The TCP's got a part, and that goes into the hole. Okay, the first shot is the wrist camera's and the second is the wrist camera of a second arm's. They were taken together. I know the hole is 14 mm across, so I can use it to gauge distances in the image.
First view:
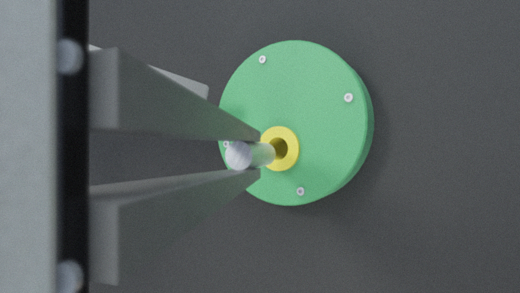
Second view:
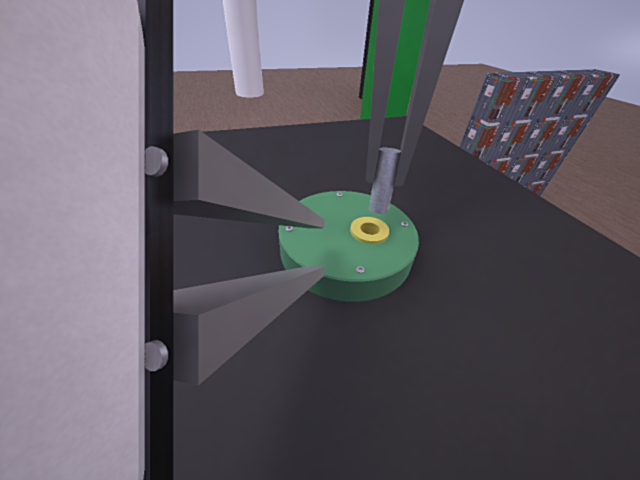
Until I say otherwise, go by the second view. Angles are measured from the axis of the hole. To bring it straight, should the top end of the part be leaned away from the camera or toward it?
Lean it 11 degrees toward the camera.
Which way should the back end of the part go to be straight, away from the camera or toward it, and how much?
Toward the camera, 11 degrees.
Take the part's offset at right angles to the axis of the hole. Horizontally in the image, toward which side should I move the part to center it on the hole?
The left.
